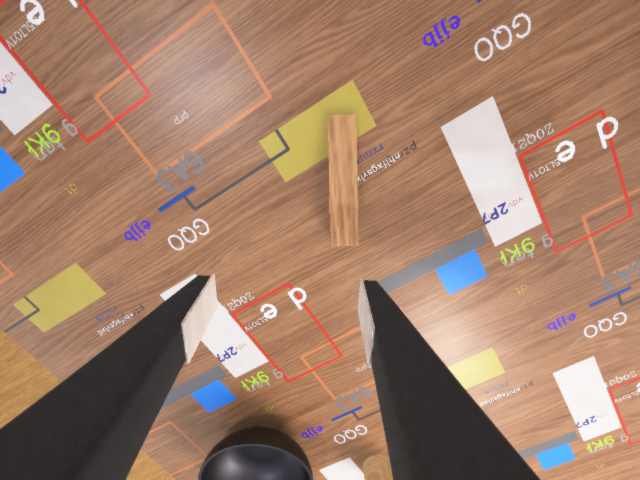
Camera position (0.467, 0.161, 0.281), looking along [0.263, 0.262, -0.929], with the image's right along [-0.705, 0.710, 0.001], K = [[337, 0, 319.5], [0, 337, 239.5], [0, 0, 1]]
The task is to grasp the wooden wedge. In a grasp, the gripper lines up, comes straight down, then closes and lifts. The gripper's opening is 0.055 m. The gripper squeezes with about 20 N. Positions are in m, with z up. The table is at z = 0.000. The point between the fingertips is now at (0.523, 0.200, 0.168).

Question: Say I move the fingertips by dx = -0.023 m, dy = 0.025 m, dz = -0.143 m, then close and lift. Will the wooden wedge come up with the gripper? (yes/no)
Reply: no

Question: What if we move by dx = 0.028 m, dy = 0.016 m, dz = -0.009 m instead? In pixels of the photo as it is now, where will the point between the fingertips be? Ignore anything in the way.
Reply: (273, 343)

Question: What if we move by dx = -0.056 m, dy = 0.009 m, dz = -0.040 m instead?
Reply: (392, 184)

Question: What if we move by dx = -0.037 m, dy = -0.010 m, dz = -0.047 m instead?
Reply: (334, 180)

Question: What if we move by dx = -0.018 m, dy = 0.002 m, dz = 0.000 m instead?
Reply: (323, 266)
